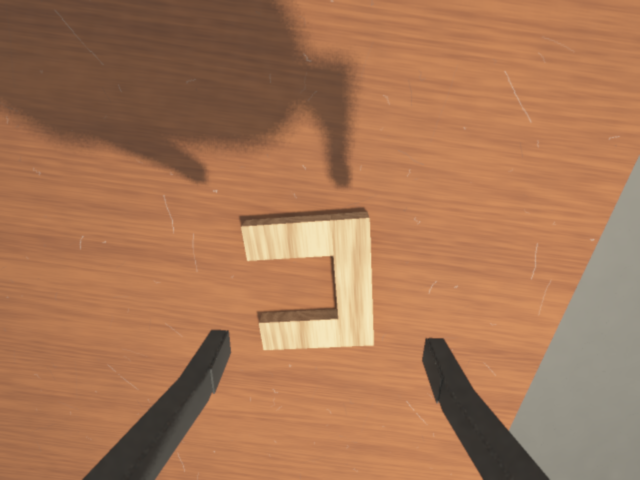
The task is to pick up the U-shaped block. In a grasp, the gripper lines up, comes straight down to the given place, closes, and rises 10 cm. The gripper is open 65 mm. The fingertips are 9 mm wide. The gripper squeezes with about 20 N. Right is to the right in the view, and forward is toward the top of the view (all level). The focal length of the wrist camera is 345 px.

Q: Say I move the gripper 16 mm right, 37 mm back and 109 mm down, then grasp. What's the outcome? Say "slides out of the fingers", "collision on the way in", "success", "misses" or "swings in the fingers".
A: success
